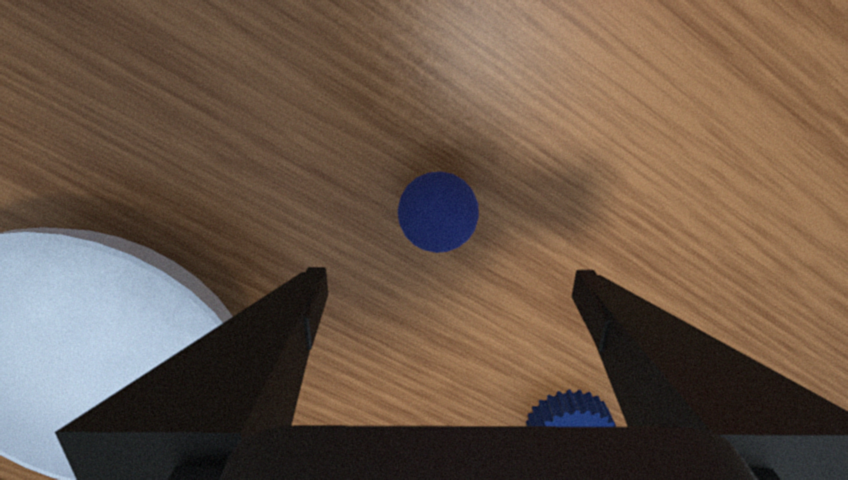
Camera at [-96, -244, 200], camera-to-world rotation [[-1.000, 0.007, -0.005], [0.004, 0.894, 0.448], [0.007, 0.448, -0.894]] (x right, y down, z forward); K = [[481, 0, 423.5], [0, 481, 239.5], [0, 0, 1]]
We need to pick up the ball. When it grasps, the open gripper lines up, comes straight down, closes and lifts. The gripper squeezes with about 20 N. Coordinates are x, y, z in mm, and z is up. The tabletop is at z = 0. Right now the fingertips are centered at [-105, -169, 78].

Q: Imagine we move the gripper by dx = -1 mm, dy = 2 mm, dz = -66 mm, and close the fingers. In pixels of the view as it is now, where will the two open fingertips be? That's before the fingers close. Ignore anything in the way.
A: [356, 202] and [529, 204]

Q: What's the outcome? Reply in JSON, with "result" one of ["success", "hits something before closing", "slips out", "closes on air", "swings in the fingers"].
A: {"result": "success"}

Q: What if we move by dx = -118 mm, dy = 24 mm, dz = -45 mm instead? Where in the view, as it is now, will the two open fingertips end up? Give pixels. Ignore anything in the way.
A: [644, 270] and [823, 272]

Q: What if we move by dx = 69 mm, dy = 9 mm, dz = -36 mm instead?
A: [160, 252] and [357, 253]

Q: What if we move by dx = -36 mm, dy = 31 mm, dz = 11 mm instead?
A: [449, 385] and [686, 386]

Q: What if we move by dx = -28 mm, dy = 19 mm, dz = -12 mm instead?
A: [423, 310] and [638, 312]

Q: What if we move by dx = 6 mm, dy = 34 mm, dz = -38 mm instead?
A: [336, 304] and [518, 305]

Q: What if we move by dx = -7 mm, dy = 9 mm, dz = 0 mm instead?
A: [353, 307] and [592, 309]

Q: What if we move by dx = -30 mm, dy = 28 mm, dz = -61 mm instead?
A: [426, 262] and [593, 264]
